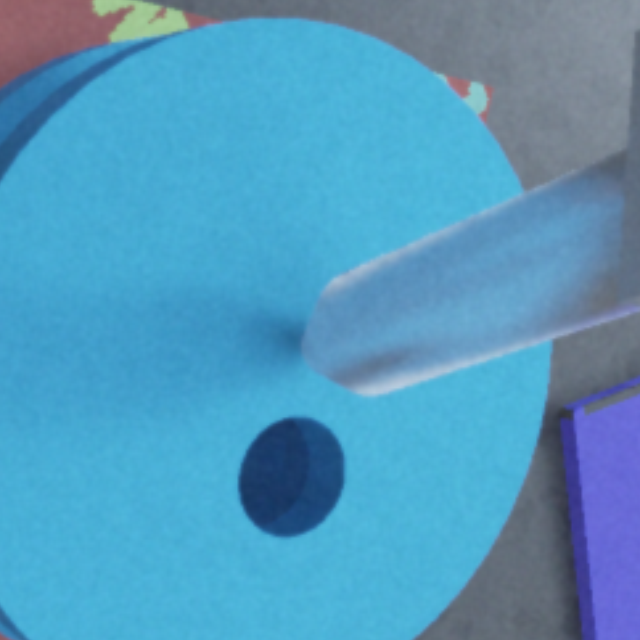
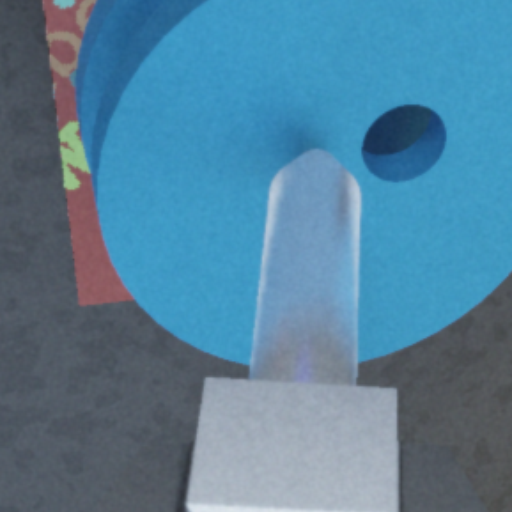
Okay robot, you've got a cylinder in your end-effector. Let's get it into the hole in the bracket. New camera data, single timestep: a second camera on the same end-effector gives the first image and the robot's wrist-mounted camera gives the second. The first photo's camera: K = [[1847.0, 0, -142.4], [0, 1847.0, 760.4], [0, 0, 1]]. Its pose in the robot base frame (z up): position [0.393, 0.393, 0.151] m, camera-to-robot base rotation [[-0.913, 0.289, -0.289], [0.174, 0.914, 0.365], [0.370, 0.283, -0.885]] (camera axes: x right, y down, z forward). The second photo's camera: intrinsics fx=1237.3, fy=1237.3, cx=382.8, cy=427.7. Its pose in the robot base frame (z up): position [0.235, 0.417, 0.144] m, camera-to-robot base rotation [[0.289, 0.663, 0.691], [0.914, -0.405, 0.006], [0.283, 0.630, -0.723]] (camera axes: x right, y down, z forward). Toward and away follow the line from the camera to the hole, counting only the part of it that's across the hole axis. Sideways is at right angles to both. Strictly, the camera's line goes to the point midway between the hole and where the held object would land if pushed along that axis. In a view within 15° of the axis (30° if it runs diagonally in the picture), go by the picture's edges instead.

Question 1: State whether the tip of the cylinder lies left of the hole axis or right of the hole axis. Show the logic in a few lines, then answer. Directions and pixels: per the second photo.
Tip at (317, 166), hole at (404, 144)
Gap along the axis ≈ 1.8 mm
Pushed straight in, it lands at (313, 157)
Its miss has a component of 87.6 px left
Scale that way ≈ 9.01 px/mm
Offset = 87.6 / 9.01 = 9.7 mm
Final answer: left
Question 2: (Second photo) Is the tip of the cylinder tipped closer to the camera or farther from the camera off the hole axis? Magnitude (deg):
6 degrees farther
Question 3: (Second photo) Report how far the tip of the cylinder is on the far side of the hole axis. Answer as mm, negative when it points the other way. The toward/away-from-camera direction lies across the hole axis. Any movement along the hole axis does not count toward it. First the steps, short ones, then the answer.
The second photo: tip at (317, 166), hole at (404, 144)
The first photo: tip at (325, 348), hole at (292, 477)
Let g be the gap along the axis, d the offset away from the second photo's camera, and s the offset to the right in the second photo
s ≈ -9.7 mm
In the second photo it looks -2.6 mm out along the axis: 0.59 g + 0.8 d + 0.05 s = -2.6
In the first photo it looks -0.5 mm out along the axis: 0.52 g - 0.72 d + 0.45 s = -0.5
Solving: g = 1.9 mm, d = -4.0 mm
Final answer: -4.0
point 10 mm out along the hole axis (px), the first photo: (359, 495)
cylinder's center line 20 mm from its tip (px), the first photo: (485, 287)
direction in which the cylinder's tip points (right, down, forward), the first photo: [-0.31, 0.00, 0.95]
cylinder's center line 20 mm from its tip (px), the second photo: (309, 281)
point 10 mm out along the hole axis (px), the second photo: (431, 193)
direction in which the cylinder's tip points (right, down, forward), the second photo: [0.00, -0.71, 0.70]
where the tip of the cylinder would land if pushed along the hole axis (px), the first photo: (313, 346)
